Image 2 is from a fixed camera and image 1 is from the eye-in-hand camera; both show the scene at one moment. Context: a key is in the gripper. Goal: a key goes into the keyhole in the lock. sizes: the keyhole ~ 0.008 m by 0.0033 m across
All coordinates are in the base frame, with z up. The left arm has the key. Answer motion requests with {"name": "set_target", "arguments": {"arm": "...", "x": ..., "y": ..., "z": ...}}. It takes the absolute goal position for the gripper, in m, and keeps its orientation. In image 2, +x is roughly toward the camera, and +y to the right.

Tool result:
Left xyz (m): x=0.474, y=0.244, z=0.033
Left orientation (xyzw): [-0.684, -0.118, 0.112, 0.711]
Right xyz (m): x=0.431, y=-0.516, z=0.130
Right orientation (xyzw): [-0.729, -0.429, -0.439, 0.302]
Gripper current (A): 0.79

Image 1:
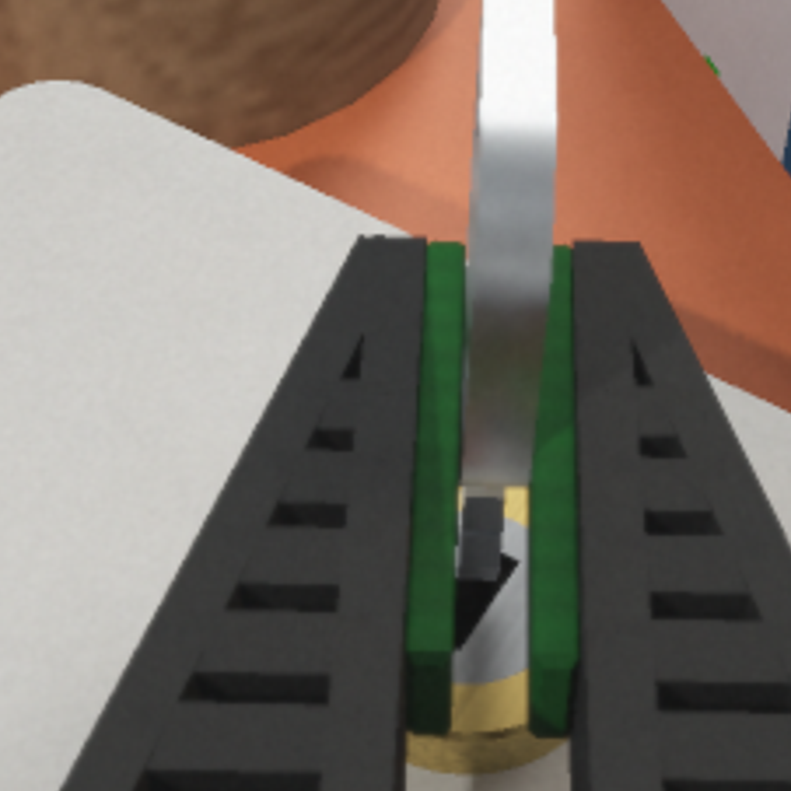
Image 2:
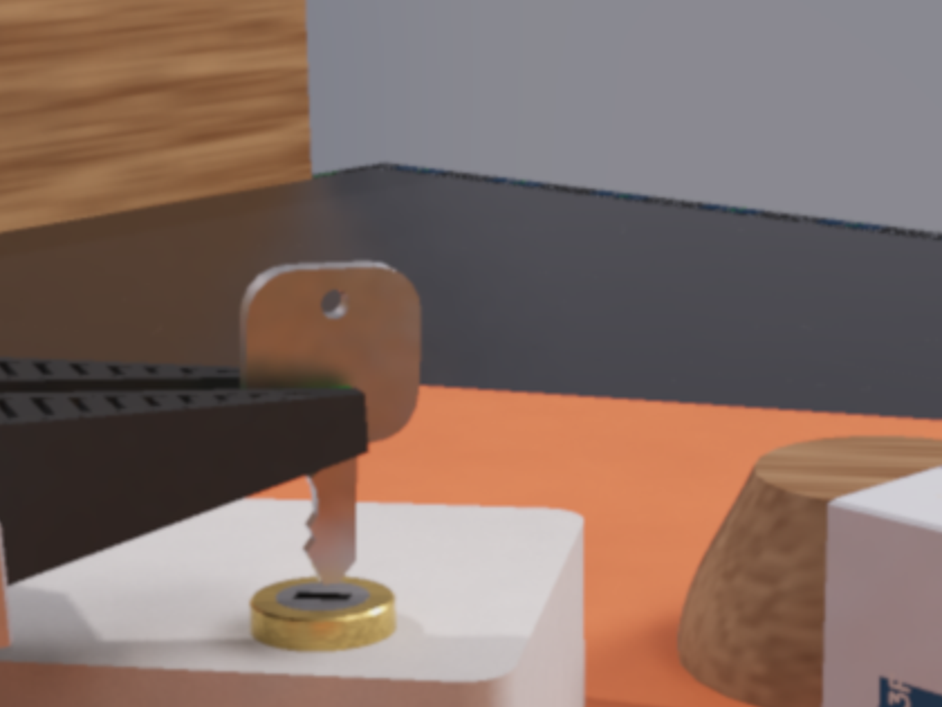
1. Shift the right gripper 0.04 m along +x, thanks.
{"name": "set_target", "arguments": {"arm": "right", "x": 0.471, "y": -0.516, "z": 0.130}}
